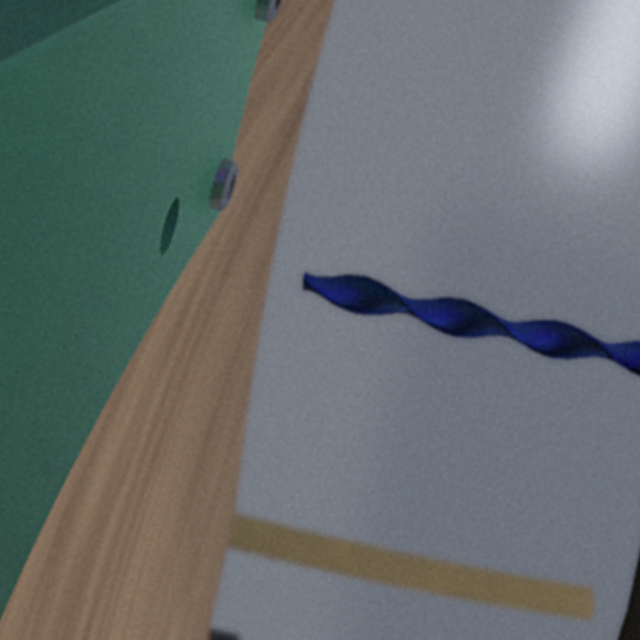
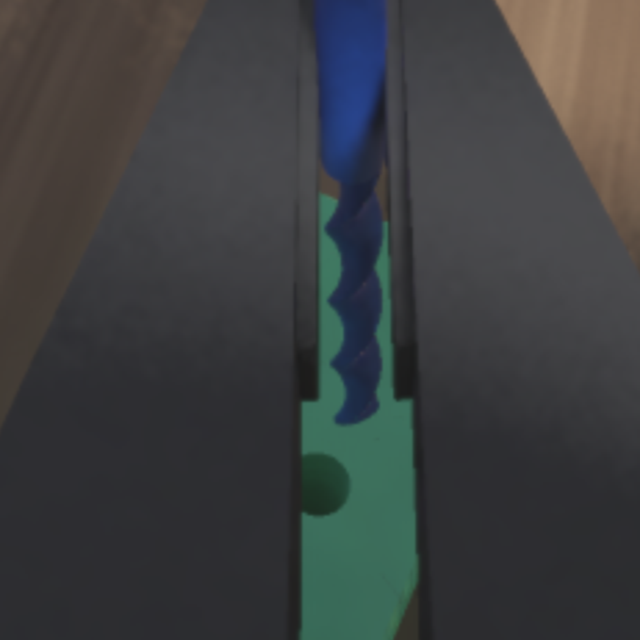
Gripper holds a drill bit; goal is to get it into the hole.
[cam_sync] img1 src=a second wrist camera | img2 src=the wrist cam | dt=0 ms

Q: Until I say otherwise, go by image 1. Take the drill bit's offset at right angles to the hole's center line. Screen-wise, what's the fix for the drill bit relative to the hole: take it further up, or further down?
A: Take it further up on the screen.

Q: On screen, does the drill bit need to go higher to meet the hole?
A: Yes

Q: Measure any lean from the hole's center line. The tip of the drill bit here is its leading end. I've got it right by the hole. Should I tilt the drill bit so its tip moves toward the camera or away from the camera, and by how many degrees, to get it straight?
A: Tip toward the camera, 7°

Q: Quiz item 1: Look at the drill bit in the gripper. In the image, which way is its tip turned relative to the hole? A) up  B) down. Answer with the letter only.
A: B

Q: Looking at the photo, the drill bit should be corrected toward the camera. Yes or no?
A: Yes

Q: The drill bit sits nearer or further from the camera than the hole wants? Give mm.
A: Further, 1 mm.

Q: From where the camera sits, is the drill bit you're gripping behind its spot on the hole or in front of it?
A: Behind
